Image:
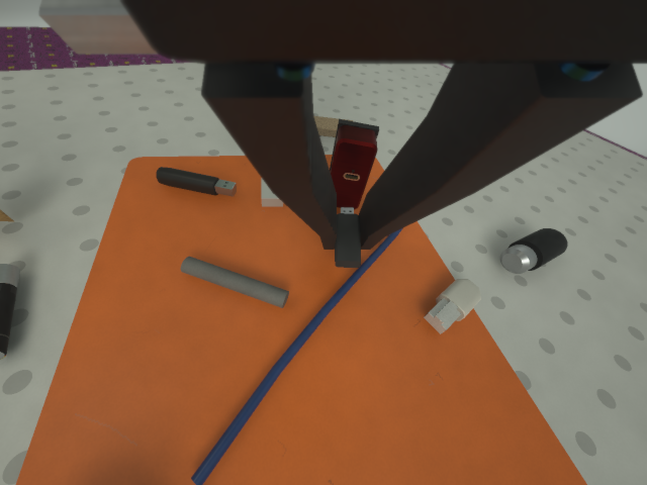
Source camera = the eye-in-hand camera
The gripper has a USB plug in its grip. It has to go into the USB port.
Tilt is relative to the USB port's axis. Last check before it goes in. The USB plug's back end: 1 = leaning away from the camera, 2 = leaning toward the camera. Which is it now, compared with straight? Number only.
1
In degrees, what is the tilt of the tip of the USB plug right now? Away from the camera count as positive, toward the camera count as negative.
-6°
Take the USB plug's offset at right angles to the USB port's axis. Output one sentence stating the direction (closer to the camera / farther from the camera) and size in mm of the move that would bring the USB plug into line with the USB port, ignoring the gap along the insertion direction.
Move it 5.4 mm closer to the camera.
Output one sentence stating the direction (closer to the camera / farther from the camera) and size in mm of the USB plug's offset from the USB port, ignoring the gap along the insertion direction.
The USB plug is 5.4 mm farther from the camera.
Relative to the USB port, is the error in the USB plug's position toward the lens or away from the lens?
Away from the lens
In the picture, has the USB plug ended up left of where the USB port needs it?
Yes
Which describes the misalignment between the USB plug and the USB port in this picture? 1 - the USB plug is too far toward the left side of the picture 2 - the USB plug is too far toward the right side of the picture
1
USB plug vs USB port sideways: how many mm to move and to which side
2.0 mm, right
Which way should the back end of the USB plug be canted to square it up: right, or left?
It should be canted left.
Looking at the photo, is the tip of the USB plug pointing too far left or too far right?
It's pointing too far left.
